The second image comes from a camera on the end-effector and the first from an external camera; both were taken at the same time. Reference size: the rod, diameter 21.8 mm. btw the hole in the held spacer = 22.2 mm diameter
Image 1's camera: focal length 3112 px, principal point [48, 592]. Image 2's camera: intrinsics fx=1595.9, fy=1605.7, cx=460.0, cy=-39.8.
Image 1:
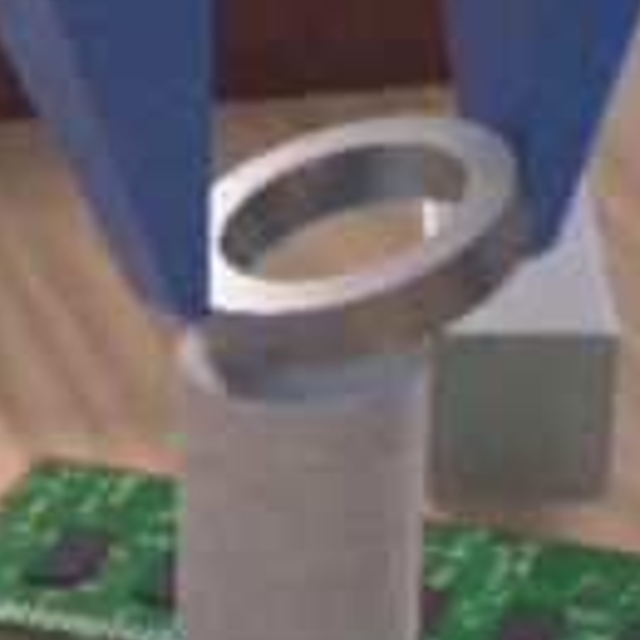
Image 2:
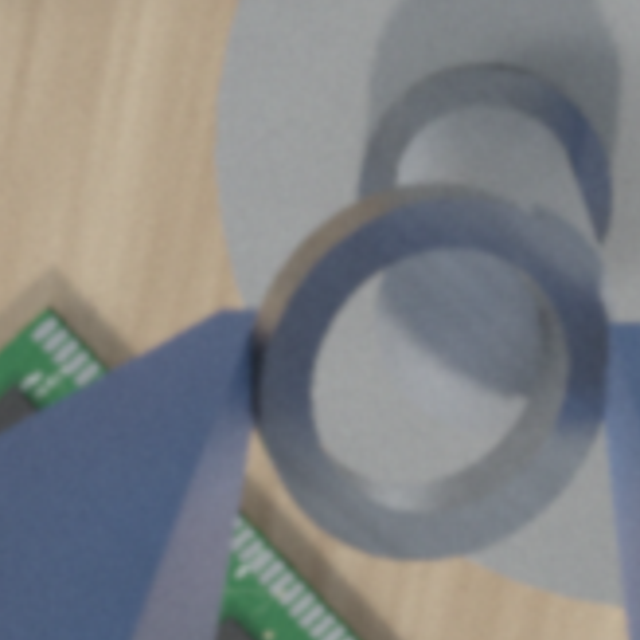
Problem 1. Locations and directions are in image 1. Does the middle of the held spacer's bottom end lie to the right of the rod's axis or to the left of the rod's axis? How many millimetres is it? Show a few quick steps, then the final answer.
Leading end at [359, 269], rod at [301, 353]
Gap along the axis ≈ 5.9 mm
Pushed straight on, it lands at [357, 332]
Its miss has a component of 55.6 px to the right
Scale that way ≈ 11.49 px/mm
Offset = 55.6 / 11.49 = 4.8 mm
Answer: 4.8 mm right

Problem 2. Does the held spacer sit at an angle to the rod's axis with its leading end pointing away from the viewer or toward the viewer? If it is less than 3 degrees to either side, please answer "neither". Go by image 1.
away

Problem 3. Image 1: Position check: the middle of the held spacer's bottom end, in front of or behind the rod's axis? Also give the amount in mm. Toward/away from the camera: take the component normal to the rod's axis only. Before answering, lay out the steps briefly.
Image 1: leading end at [359, 269], rod at [301, 353]
Image 2: leading end at [421, 357], rod at [495, 317]
Let g be the gap along the axis, d the offset away from image 1's camera, and s the offset to the right in image 1
s ≈ 4.8 mm
In image 1 it looks 7.3 mm out along the axis: 0.92 g + 0.39 d = 7.3
In image 2 it looks 2.9 mm out along the axis: 0.29 g + 0.79 d - 0.54 s = 2.9
Solving: g = 5.9 mm, d = 4.8 mm
Answer: 4.8 mm behind
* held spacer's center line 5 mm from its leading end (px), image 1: [344, 221]
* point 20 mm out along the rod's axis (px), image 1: [305, 133]
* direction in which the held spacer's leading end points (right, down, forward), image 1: [0.31, 0.78, 0.54]
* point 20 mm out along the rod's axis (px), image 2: [502, 394]
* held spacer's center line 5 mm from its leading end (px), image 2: [439, 376]
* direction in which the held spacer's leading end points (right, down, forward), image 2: [-0.32, -0.09, 0.94]
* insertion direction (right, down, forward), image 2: [0.00, -0.08, 1.00]
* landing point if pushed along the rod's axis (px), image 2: [422, 335]
